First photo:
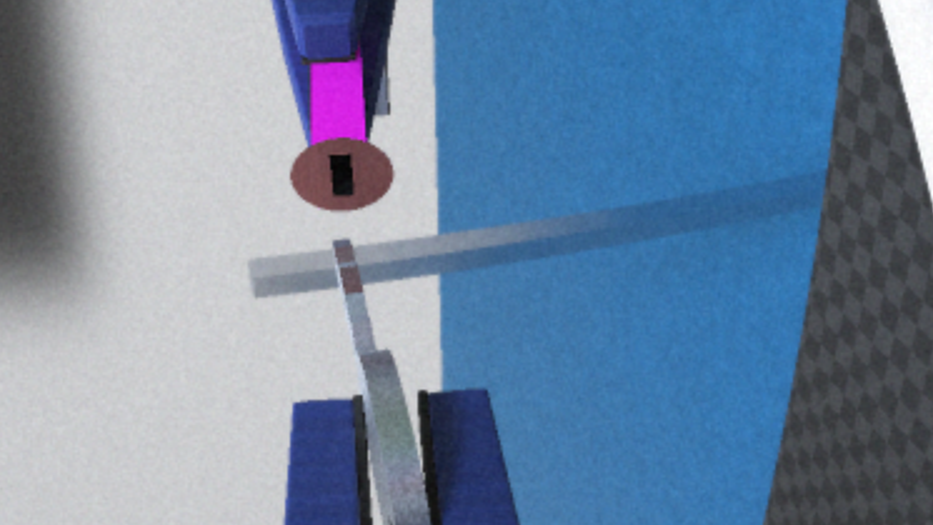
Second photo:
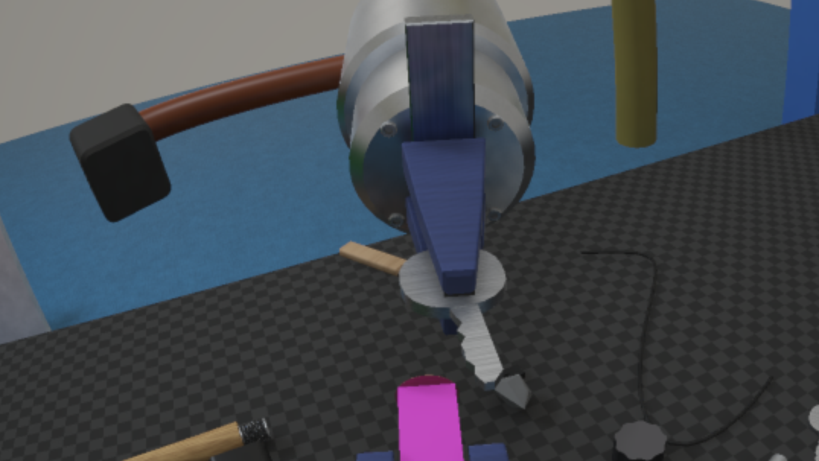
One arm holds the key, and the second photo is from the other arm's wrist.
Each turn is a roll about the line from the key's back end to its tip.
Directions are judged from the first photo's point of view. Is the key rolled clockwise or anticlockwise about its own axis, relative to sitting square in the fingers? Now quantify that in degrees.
0 degrees
